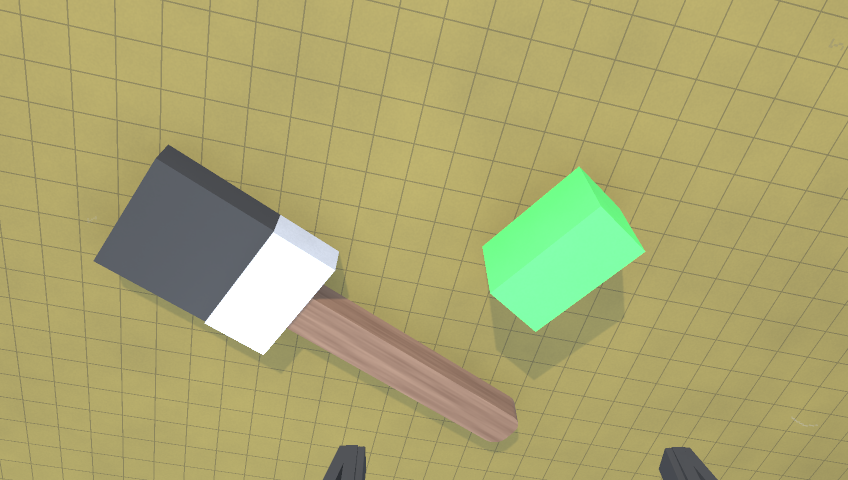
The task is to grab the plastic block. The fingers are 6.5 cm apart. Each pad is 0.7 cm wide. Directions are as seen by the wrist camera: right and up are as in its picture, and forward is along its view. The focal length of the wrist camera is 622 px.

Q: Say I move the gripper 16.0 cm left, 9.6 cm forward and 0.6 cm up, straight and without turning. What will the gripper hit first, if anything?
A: Nothing

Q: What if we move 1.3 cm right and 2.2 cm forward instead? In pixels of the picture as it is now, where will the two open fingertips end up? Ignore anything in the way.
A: (425, 426) and (679, 427)
